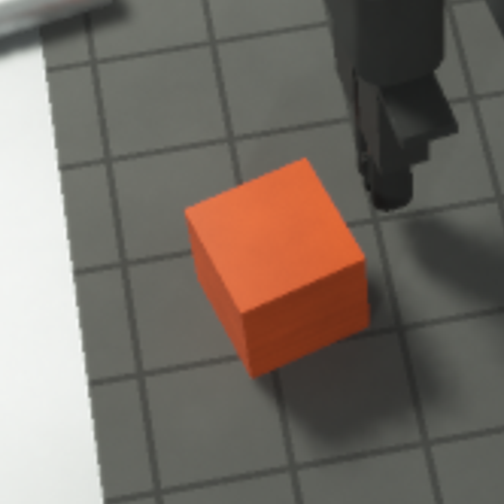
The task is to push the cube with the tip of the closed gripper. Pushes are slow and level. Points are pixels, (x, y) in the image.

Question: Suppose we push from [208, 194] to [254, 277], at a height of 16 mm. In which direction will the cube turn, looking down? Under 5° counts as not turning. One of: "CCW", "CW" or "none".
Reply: CCW

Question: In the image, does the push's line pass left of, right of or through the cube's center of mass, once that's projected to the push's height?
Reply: Left of it

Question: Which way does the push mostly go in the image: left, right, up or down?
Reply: down
